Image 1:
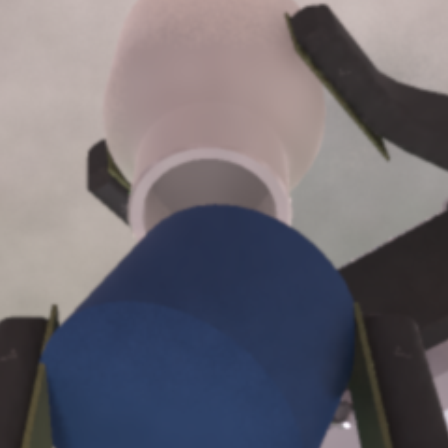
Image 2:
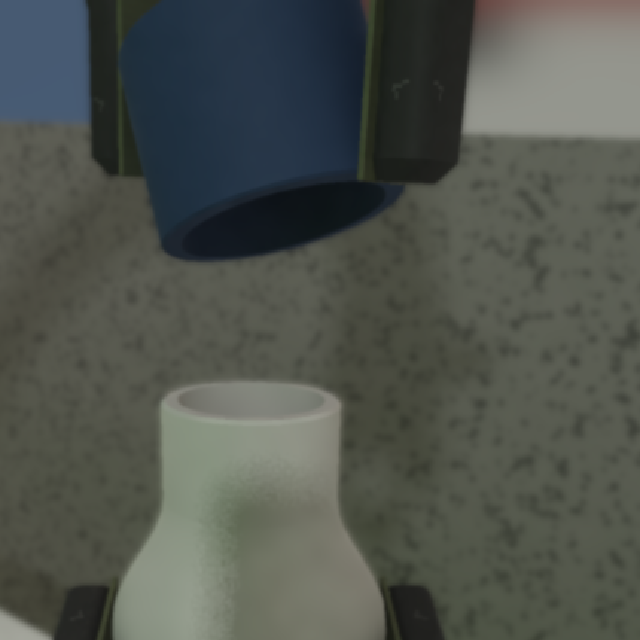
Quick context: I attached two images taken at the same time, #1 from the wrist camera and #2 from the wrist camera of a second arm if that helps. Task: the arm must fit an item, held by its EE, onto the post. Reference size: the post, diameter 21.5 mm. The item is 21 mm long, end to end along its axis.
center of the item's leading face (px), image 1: [239, 314]
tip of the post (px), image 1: [209, 217]
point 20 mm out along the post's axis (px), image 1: [205, 315]
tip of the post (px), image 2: [251, 398]
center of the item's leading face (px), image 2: [283, 223]
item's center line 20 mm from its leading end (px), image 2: [241, 48]
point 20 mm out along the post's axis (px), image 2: [252, 225]
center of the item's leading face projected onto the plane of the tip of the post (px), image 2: [279, 402]
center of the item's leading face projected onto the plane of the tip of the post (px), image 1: [238, 214]
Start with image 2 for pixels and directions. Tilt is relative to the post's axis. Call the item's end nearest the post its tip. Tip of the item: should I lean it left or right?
Left.
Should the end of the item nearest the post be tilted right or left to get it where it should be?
left
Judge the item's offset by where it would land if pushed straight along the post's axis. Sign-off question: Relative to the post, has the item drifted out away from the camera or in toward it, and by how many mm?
In toward the camera, 2 mm
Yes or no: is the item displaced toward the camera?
Yes
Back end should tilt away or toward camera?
toward
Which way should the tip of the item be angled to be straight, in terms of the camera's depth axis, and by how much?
Away from the camera, 16°
